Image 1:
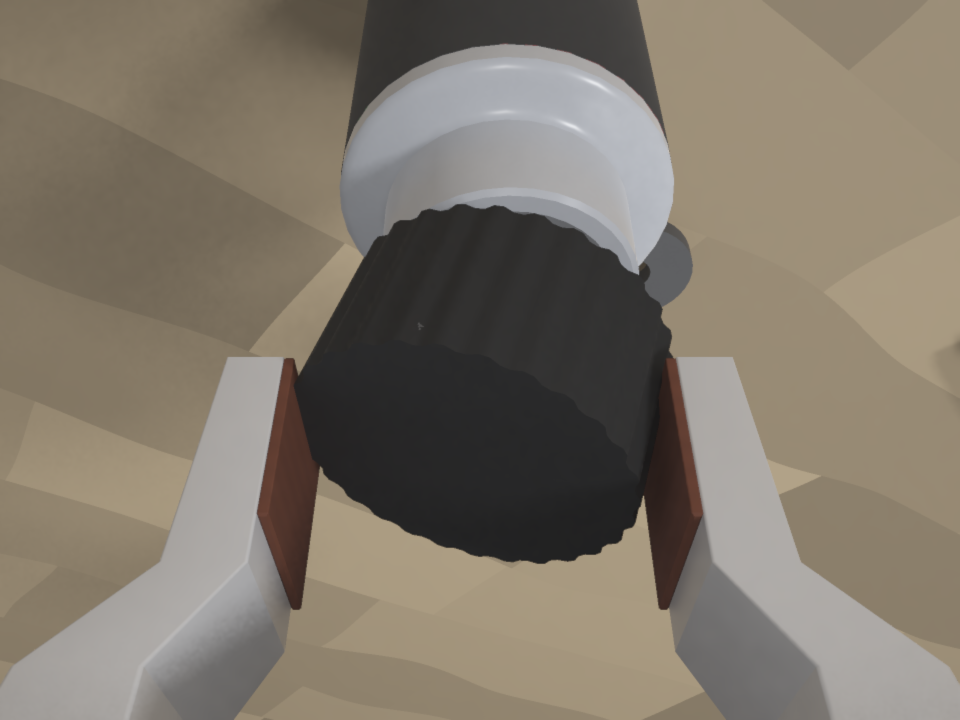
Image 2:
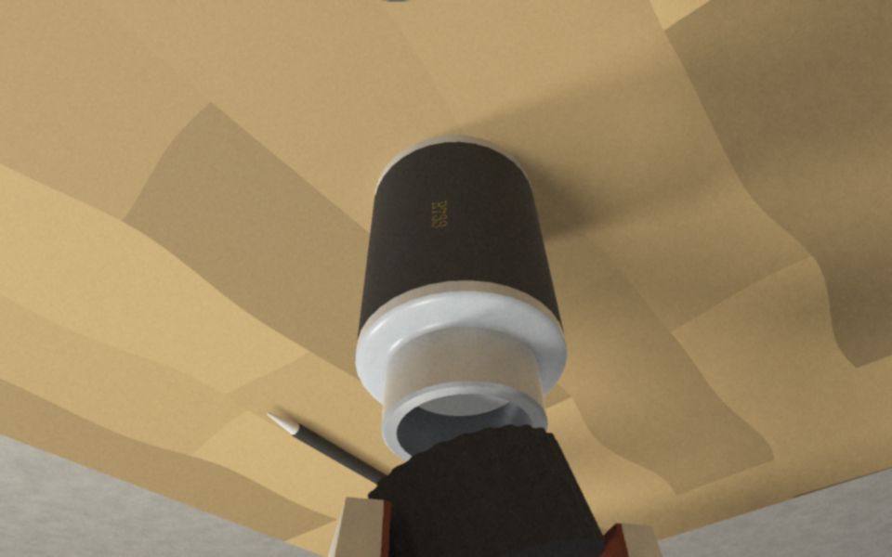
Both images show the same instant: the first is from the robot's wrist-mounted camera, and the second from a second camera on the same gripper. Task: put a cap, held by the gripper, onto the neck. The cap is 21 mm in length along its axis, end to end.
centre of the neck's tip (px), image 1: (508,293)
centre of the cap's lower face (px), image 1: (509,332)
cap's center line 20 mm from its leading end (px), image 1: (461,459)
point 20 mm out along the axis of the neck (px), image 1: (511,411)
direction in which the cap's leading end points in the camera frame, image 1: [0.29, -0.74, 0.61]
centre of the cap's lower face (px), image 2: (464,481)
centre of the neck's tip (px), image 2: (465,434)
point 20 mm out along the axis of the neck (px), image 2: (469,530)
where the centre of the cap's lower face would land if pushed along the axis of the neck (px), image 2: (462,440)
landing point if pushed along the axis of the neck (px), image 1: (508,280)
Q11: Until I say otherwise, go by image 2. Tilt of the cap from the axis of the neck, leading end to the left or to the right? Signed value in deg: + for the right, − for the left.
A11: -16
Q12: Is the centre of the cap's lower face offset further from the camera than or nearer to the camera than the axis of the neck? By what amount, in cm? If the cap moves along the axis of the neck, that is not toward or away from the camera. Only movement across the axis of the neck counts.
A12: further, 0.2 cm
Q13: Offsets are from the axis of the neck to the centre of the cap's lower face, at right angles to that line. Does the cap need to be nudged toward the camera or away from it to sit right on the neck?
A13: Toward it
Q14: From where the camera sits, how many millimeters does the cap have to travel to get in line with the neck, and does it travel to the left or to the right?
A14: 1 mm, to the right
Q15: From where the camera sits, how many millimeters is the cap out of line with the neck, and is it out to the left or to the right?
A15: 1 mm, to the left
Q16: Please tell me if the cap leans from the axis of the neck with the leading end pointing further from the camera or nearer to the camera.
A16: nearer
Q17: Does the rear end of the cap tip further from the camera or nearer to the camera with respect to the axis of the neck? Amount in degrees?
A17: further, 5 deg
